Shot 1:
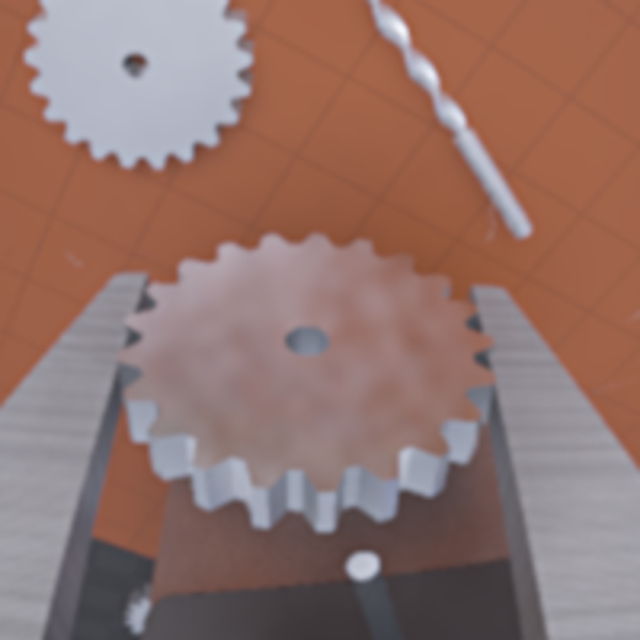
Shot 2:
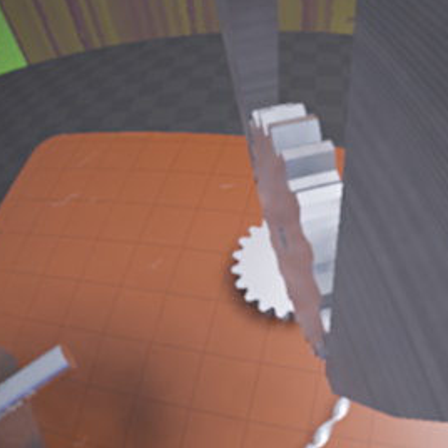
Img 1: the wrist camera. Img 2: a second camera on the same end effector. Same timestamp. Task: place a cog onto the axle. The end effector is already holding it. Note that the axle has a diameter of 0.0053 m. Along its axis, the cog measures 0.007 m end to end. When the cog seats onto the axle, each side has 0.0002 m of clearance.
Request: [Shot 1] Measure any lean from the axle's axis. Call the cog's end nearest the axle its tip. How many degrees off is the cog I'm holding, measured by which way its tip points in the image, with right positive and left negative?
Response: -13°
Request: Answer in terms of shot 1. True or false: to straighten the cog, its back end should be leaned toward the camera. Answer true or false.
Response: false
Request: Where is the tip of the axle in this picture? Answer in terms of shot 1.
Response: (362, 565)
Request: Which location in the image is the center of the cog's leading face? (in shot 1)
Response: (306, 381)
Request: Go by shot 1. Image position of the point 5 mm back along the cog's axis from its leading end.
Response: (307, 352)
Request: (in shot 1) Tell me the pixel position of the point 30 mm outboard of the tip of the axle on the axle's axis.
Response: (325, 453)
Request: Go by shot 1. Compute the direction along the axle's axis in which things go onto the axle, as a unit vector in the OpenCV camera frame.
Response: [0.19, 0.81, 0.56]
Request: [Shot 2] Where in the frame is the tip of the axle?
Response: (68, 356)
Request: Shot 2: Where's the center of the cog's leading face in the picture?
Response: (282, 237)
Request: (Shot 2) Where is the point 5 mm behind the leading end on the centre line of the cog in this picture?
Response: (308, 230)
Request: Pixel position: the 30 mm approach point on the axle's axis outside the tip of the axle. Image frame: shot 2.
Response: (210, 272)
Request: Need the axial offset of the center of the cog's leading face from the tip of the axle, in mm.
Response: 44.7 mm
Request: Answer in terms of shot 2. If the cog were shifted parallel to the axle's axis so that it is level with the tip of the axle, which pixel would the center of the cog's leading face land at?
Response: (68, 359)
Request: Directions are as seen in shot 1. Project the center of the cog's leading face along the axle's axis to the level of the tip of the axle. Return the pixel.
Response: (367, 565)
